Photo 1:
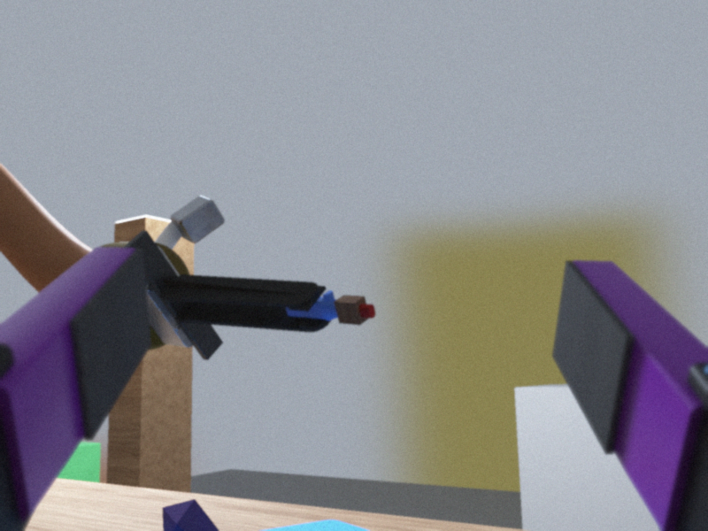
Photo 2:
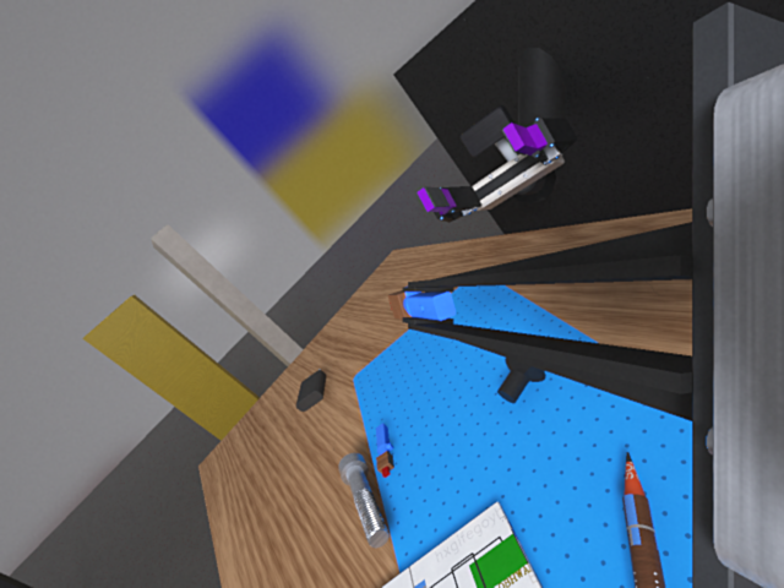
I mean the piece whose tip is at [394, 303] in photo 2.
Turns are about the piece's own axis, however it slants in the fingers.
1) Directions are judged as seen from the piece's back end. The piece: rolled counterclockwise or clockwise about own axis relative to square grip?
counterclockwise
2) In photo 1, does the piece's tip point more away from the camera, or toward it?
toward
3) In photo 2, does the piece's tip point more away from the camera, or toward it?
away
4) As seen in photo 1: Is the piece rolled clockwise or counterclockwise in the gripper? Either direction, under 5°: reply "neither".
clockwise
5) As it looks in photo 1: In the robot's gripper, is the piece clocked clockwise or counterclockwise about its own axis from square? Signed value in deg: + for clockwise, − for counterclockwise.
+18
